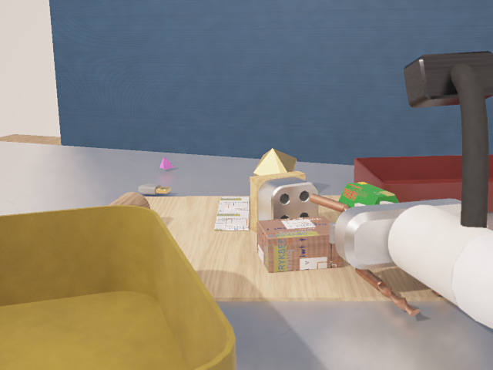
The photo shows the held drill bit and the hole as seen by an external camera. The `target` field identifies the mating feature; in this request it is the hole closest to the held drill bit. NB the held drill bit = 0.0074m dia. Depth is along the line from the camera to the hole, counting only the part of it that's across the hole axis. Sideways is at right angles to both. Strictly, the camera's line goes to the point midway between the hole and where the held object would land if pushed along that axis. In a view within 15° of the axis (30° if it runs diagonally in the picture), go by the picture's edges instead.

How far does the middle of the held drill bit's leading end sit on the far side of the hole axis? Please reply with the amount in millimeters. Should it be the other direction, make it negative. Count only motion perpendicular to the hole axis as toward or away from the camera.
-4.8

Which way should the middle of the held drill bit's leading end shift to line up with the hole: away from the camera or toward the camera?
Away

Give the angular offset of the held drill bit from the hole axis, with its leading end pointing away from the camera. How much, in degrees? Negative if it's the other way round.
-19

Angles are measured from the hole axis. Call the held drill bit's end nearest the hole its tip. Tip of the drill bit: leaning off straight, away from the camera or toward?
Toward
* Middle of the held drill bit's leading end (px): [312, 197]
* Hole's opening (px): [304, 196]
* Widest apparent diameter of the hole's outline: 11 px
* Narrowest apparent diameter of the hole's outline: 9 px
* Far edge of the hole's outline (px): [308, 198]
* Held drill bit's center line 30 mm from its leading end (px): [341, 207]
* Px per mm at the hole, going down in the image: 1.2
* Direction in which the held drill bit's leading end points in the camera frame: [-0.70, -0.24, 0.67]
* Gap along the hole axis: 18.2 mm
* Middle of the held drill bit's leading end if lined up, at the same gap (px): [315, 201]
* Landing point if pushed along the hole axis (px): [300, 192]
